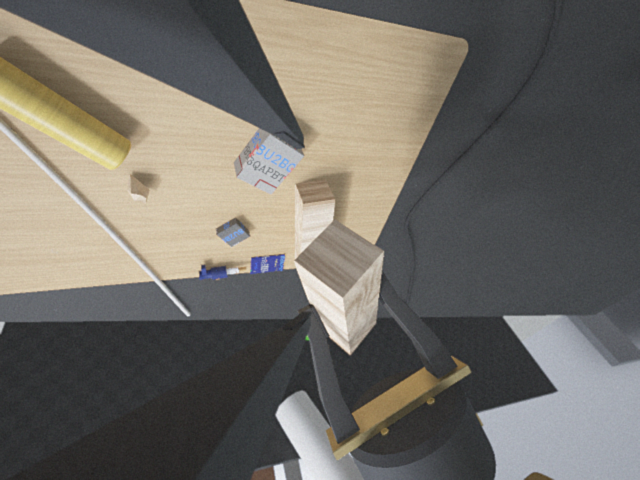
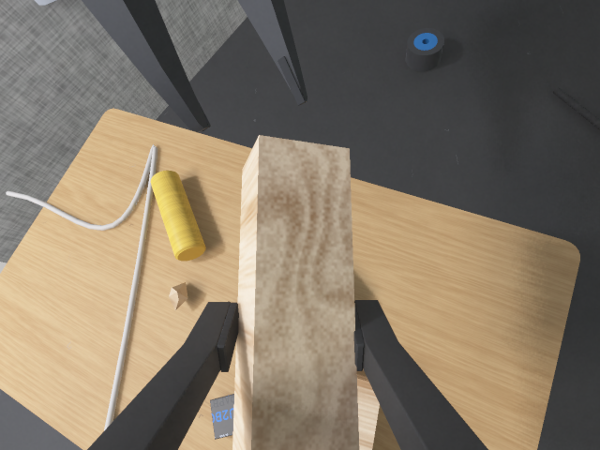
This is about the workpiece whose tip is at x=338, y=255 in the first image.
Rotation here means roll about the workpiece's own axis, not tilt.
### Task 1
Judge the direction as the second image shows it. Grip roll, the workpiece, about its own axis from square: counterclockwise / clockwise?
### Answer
clockwise
